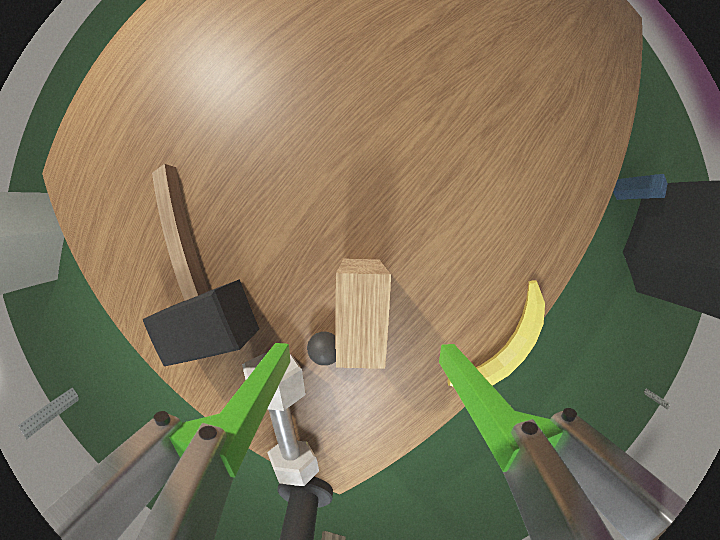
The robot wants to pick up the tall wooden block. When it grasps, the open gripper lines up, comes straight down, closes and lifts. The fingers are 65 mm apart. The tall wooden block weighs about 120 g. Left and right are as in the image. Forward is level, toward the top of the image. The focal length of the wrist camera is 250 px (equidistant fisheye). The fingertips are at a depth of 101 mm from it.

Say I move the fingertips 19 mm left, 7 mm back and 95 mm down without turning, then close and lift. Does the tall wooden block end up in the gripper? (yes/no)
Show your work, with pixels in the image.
Open fingertips: (298, 305) and (379, 307)
Their height above the table: 49 mm
Way in: a finger hits the tall wooden block at (383, 329).
Answer: no

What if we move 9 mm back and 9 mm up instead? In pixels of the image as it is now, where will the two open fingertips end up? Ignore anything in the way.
(287, 382) and (443, 382)
